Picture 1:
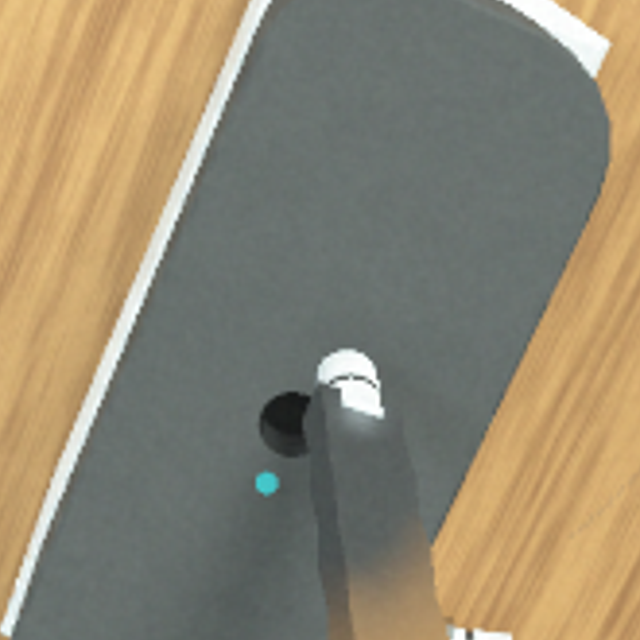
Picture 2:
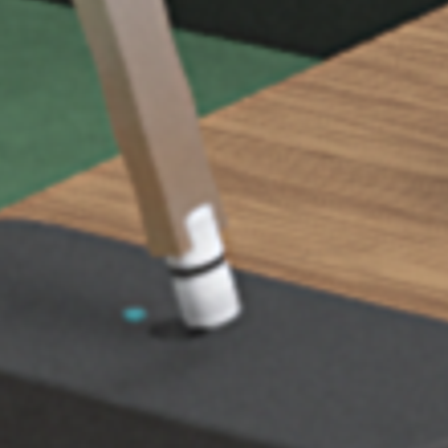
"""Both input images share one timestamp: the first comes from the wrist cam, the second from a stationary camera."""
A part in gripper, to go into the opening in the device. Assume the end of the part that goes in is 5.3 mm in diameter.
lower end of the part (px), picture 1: (345, 377)
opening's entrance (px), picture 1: (292, 424)
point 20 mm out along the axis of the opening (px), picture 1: (293, 489)
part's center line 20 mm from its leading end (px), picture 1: (362, 479)
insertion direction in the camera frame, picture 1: [-0.02, -0.34, 0.94]
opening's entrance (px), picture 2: (179, 328)
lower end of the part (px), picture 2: (212, 315)
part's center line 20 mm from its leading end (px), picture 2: (155, 122)
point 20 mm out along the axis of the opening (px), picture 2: (158, 134)
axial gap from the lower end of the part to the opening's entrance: 3.6 mm
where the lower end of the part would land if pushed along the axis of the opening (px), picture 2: (216, 349)
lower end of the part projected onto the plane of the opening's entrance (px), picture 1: (344, 368)
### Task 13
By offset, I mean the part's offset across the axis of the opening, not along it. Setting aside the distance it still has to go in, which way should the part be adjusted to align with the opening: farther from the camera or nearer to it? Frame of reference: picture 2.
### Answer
Farther
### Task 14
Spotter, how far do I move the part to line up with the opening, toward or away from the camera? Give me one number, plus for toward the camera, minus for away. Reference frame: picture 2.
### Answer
-6.1 mm
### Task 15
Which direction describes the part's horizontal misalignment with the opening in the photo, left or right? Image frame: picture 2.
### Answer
Right
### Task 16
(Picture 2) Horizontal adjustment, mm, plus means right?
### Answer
-3.3 mm
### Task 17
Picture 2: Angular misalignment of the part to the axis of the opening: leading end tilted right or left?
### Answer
right
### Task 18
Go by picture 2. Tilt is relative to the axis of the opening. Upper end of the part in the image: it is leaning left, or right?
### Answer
left
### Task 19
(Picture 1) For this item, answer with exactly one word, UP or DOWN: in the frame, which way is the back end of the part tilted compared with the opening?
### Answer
DOWN
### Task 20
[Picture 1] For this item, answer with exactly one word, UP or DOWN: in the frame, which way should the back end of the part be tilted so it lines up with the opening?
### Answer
UP
